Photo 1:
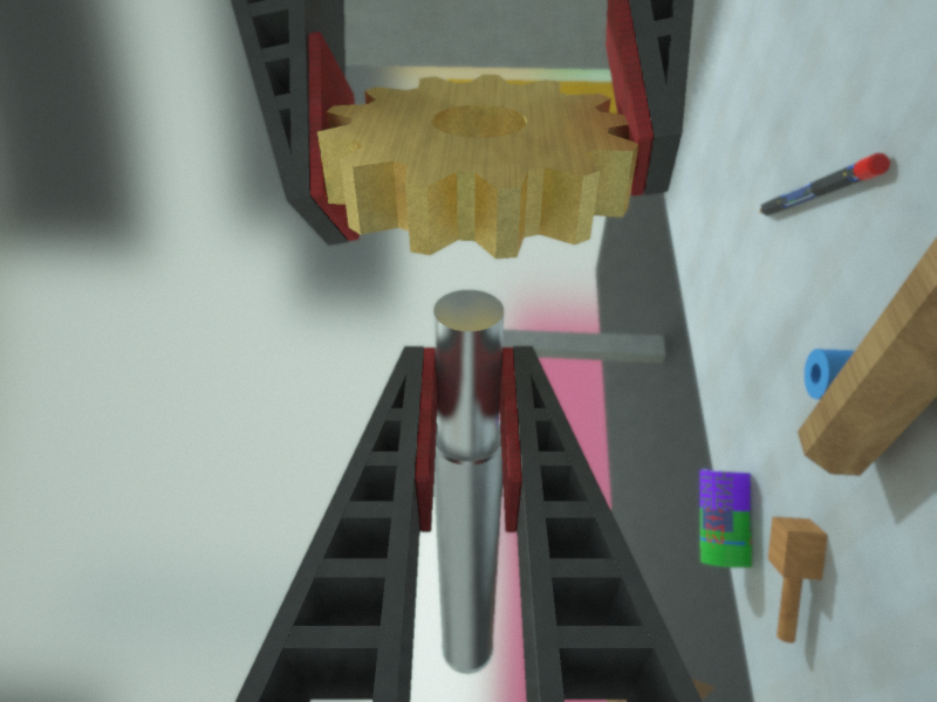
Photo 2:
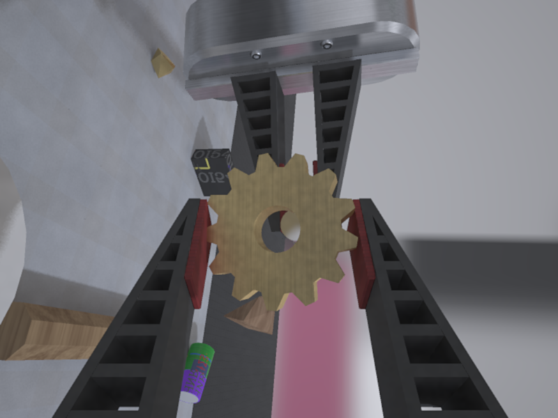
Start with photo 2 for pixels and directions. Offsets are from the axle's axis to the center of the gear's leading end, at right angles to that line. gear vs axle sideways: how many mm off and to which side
1 mm, left
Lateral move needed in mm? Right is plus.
1 mm
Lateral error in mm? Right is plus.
-1 mm
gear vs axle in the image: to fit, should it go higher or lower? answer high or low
high
